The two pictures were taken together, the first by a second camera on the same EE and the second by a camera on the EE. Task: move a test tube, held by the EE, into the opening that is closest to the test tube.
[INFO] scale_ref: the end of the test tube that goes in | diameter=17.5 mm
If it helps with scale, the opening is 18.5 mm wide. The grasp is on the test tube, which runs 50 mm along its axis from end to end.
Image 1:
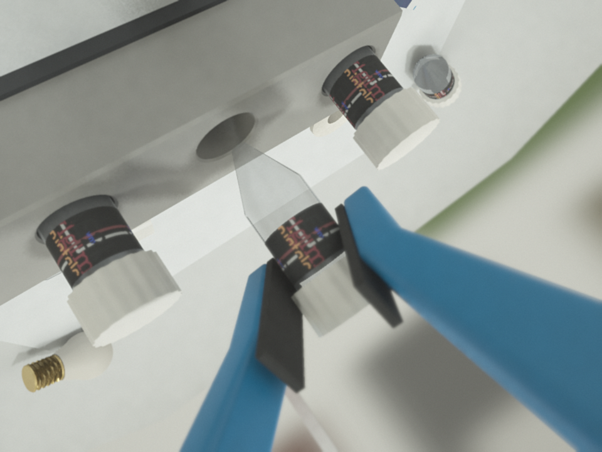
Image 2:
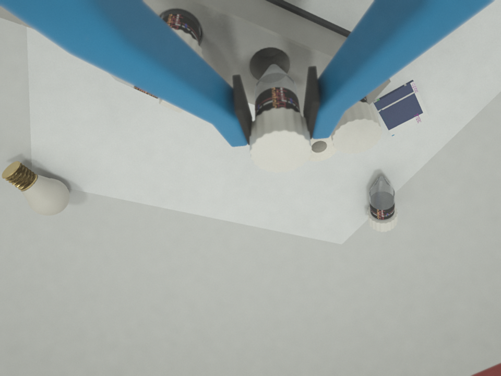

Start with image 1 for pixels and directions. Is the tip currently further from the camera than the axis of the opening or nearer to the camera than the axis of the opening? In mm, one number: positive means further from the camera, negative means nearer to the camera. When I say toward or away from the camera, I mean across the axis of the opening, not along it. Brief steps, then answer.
Image 1: tip at [238, 148], opening at [227, 138]
Image 2: tip at [273, 68], opening at [269, 66]
Let g be the gap along the axis, d the offset away from image 1's camera, and s the offset to the right in image 1
s ≈ 0.9 mm
In image 1 it looks 3.6 mm out along the axis: 0.91 g + 0.41 d = 3.6
In image 2 it looks 0.8 mm out along the axis: 0.57 g + 0.8 d + 0.2 s = 0.8
Solving: g = 5.3 mm, d = -3.0 mm
Answer: -3.0

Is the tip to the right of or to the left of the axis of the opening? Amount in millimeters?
0.9 mm right
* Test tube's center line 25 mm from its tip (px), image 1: [294, 225]
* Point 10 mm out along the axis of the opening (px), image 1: [248, 167]
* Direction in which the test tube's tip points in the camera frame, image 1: [-0.58, -0.80, 0.17]
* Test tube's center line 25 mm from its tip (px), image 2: [276, 105]
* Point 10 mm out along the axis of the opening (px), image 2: [270, 80]
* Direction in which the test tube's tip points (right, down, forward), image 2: [-0.01, -0.79, 0.61]
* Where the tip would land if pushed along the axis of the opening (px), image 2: [273, 61]
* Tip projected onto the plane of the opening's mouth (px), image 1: [227, 132]
